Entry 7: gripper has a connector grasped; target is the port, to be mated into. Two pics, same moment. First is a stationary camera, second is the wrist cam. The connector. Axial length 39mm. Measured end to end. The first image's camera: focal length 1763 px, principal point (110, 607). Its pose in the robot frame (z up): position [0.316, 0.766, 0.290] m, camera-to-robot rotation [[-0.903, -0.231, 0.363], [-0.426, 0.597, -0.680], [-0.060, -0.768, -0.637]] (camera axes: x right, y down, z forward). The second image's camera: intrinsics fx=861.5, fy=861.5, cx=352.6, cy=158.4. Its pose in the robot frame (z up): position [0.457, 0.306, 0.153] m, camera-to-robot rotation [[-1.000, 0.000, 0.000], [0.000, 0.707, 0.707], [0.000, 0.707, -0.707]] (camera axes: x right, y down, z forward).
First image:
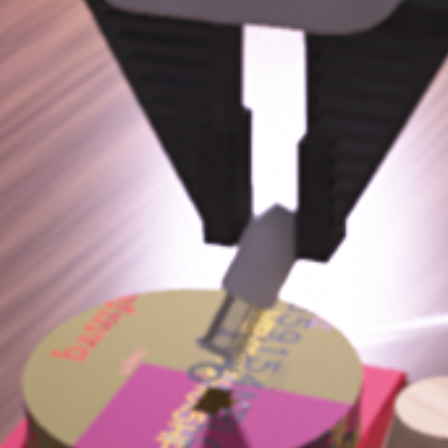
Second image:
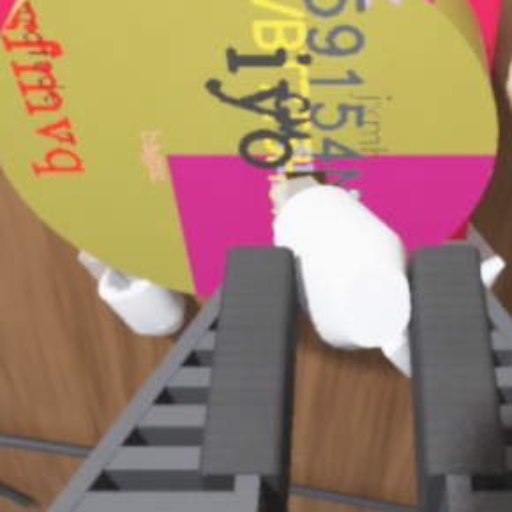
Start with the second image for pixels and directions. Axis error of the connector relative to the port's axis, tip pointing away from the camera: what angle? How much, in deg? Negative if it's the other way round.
+31
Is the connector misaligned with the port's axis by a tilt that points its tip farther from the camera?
Yes
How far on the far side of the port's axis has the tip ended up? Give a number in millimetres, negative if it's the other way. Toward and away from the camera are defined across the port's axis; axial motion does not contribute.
-7
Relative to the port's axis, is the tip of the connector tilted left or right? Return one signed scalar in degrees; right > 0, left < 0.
-17
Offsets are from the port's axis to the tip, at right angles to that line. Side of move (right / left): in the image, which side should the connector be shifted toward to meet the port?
Right
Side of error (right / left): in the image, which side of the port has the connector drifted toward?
Left
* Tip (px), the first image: (217, 350)
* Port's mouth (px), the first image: (212, 400)
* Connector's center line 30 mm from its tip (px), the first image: (274, 242)
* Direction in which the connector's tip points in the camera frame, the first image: [-0.45, 0.83, 0.33]
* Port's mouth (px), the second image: (307, 194)
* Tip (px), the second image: (294, 211)
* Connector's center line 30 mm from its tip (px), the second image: (352, 278)
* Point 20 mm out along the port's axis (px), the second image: (302, 282)
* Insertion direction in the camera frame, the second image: [0.00, -0.71, 0.71]
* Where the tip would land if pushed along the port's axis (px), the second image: (297, 167)
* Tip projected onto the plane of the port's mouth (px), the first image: (218, 385)
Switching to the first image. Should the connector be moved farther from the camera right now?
No
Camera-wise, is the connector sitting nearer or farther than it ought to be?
farther
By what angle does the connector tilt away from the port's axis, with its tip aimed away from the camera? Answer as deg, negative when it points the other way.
-20
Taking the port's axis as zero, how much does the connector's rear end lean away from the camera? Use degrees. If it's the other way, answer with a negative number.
+20
